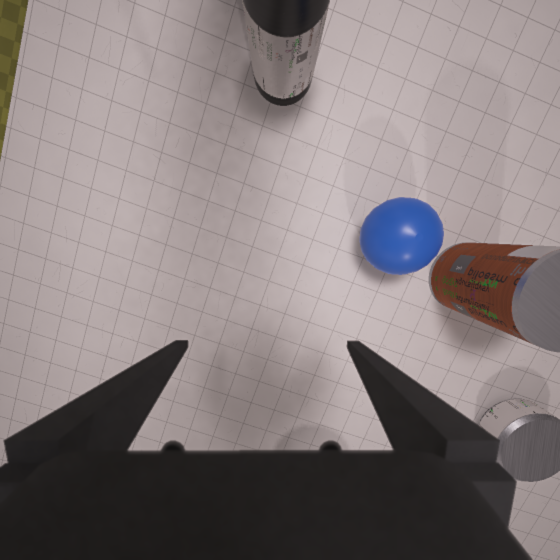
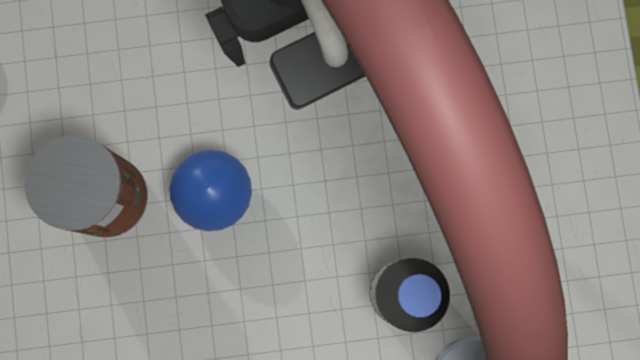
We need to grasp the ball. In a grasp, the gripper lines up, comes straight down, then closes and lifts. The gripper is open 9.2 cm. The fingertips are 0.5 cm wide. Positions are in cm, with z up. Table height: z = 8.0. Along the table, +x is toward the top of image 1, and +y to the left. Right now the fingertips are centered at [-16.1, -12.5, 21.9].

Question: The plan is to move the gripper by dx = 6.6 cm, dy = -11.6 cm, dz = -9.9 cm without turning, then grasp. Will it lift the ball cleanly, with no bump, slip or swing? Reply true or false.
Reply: true

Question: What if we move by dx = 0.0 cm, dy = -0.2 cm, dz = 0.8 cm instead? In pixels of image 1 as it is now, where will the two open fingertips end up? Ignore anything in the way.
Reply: [187, 349] and [354, 350]

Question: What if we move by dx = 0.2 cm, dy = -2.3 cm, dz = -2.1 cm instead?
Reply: [233, 327] and [372, 327]

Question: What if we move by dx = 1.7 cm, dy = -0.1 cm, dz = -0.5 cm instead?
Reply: [191, 311] and [347, 312]

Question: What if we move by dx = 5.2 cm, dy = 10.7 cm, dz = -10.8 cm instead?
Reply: [108, 244] and [206, 245]
